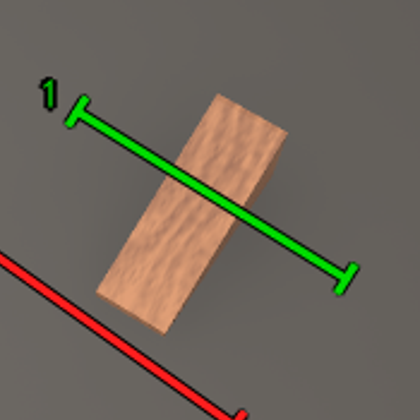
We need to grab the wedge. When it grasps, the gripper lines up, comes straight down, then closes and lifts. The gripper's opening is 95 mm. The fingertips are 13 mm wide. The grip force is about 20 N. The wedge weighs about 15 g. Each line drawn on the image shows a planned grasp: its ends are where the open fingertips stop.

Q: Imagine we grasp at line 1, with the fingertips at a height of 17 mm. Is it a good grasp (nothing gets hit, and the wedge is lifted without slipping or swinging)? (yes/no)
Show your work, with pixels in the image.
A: Open fingertips: (77, 111) and (346, 278)
Way in: clear.
The fingers overlap it by 5 mm from their tips.
Width at the pads: 23 mm
Once gripped, the pads press on it head-on.
Weight: about 15 g
Center of mass: (204, 199), 0 mm horizontally from the middle of where it's gripped
The pads can hold that.
Answer: yes
